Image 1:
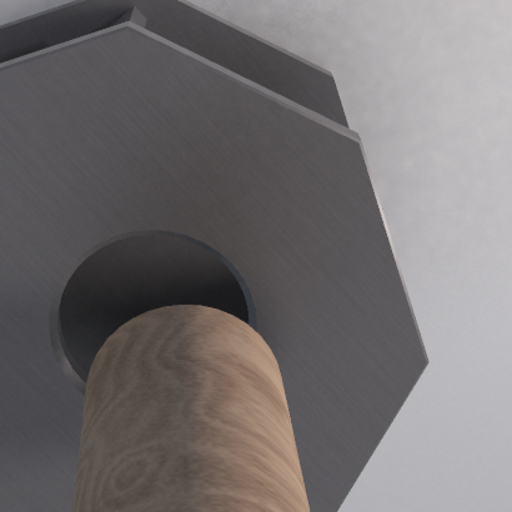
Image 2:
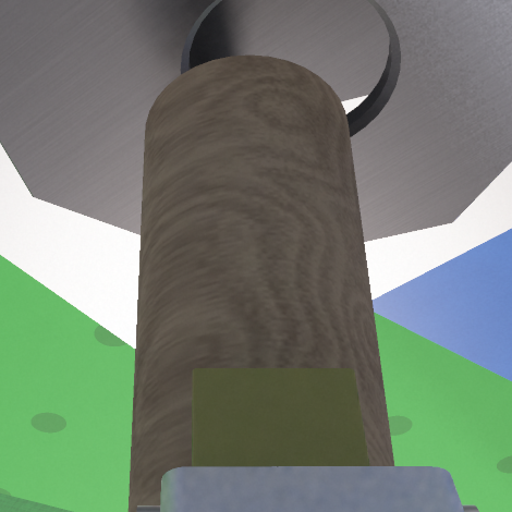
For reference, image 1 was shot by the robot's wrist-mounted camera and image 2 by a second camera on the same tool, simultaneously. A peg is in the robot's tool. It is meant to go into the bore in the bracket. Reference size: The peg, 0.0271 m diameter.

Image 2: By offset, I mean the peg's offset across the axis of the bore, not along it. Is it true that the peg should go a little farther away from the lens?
No
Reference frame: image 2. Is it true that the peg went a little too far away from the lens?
Yes
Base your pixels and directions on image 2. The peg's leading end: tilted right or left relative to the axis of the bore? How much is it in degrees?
0°
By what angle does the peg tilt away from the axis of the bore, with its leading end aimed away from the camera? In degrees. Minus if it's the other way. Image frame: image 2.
-2
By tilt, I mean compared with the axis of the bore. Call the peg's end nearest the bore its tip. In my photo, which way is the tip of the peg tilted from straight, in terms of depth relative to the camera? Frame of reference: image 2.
Toward the camera
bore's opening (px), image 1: (153, 327)
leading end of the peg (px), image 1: (184, 394)
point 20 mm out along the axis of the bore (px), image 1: (147, 395)
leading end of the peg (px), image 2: (246, 138)
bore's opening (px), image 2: (290, 70)
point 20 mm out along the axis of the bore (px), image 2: (300, 168)
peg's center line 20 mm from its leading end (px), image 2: (251, 249)
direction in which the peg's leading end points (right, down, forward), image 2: [-0.02, -0.78, 0.62]
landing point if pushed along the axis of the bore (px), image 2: (244, 97)
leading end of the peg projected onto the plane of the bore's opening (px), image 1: (185, 365)
